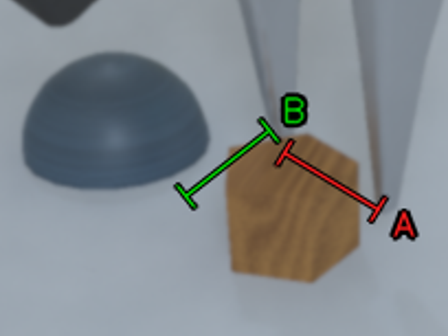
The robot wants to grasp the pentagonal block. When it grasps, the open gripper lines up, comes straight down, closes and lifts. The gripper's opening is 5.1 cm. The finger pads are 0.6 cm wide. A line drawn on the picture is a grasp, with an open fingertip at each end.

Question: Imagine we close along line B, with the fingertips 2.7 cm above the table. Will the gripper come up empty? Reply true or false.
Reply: true
